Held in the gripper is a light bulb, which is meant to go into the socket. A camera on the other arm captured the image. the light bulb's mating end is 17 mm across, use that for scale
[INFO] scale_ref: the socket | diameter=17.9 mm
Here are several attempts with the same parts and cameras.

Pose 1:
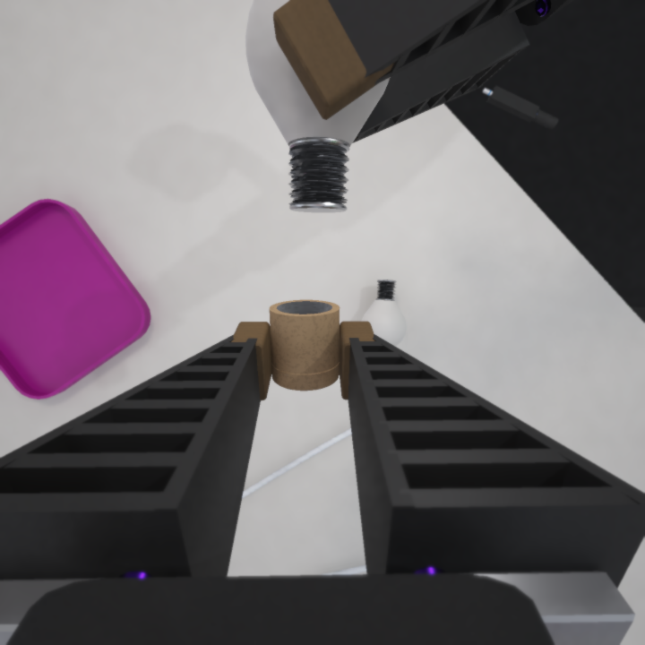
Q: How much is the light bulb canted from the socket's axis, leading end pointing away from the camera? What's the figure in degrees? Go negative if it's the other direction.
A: -4
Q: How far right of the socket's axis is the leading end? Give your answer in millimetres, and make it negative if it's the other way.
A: +4.3
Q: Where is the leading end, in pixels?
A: (318, 210)
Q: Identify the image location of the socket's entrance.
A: (304, 307)
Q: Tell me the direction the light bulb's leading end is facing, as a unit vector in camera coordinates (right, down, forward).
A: [-0.02, 0.98, 0.21]

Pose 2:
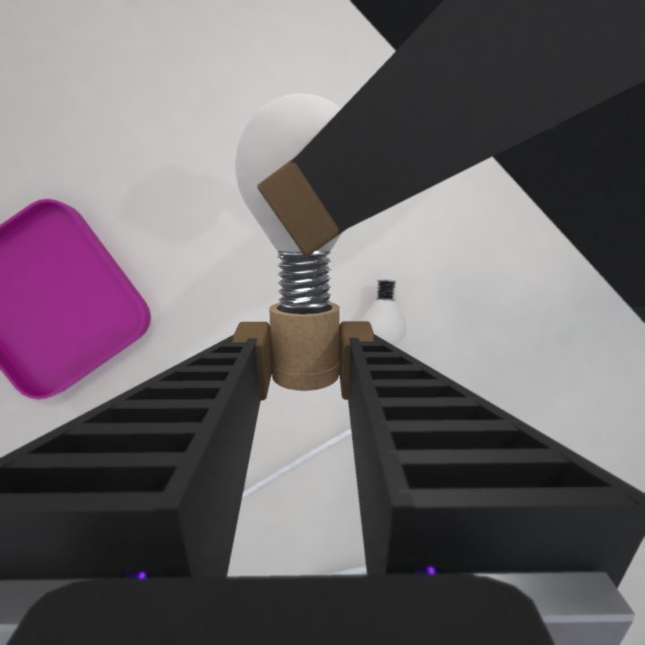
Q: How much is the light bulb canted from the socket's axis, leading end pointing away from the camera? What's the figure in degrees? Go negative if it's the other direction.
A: 0
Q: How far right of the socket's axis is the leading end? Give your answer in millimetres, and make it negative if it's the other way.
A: +0.1
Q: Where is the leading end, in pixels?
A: (304, 303)
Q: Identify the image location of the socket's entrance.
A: (304, 307)
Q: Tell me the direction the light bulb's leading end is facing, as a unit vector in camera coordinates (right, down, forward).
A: [0.00, 0.96, 0.27]

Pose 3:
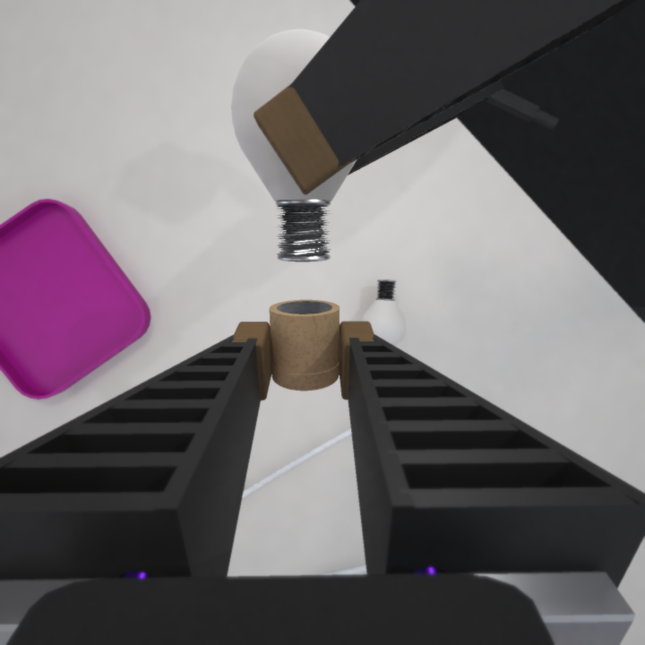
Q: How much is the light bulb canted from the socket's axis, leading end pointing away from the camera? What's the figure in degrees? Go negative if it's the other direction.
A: 0
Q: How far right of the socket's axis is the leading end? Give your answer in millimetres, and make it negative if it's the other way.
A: 0.0
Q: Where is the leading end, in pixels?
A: (303, 259)
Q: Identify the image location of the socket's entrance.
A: (304, 307)
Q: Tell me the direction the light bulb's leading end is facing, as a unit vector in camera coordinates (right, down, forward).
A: [0.00, 0.96, 0.27]

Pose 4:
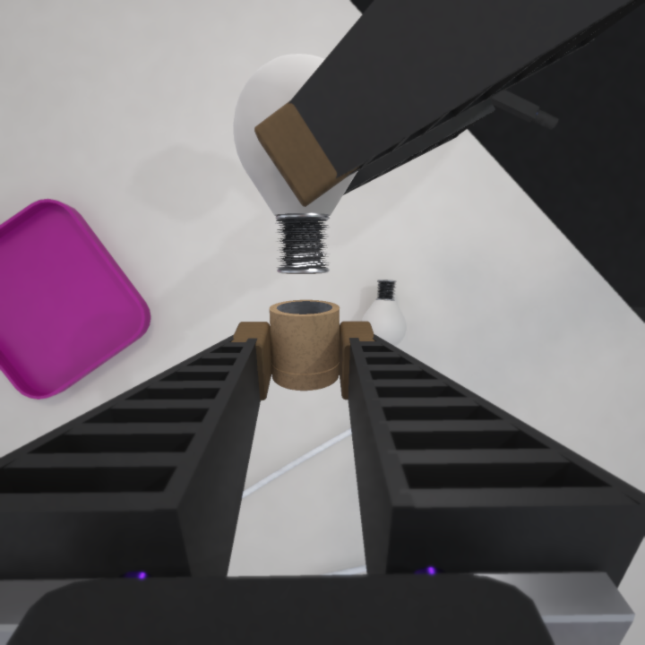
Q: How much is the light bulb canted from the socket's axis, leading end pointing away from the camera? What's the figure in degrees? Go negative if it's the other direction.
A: -4
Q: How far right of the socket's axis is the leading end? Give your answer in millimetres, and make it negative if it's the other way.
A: -0.2
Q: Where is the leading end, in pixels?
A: (303, 272)
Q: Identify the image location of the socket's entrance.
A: (304, 307)
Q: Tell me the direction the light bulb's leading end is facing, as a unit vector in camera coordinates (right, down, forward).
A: [0.01, 0.98, 0.21]

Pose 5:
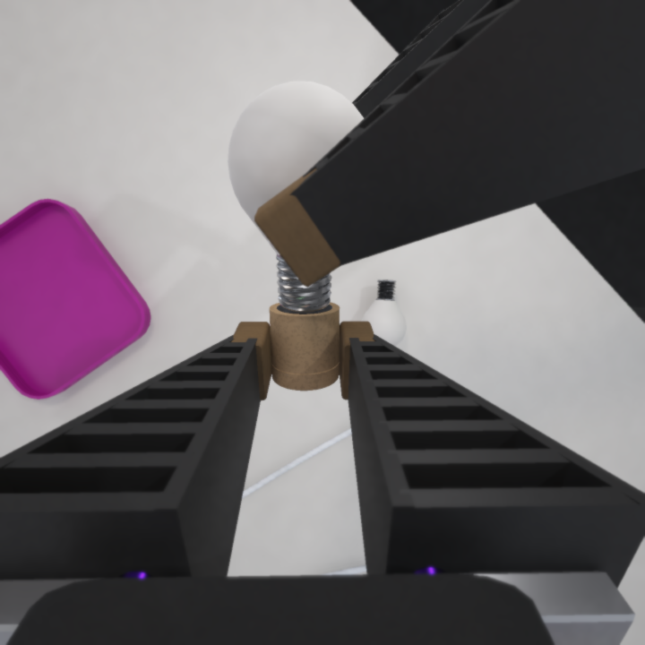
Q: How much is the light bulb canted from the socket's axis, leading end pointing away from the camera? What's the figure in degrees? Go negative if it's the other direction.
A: +14
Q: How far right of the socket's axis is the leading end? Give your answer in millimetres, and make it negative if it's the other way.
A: +0.1
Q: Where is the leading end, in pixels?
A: (304, 301)
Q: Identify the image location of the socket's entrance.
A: (304, 307)
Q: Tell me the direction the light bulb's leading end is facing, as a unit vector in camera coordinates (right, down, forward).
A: [-0.01, 0.87, 0.50]
